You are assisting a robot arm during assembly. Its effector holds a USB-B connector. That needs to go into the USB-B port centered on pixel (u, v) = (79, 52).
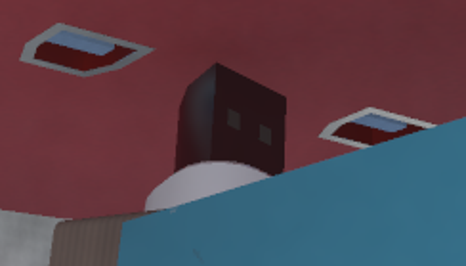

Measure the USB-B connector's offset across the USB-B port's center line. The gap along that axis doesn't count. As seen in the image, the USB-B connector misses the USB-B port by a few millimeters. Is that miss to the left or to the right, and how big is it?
To the right, 13.9 mm
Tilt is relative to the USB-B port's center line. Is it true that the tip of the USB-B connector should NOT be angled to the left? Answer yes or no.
no
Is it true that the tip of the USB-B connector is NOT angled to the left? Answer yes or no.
yes
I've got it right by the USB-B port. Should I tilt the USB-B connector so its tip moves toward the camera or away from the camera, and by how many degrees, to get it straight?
Tip toward the camera, 18°
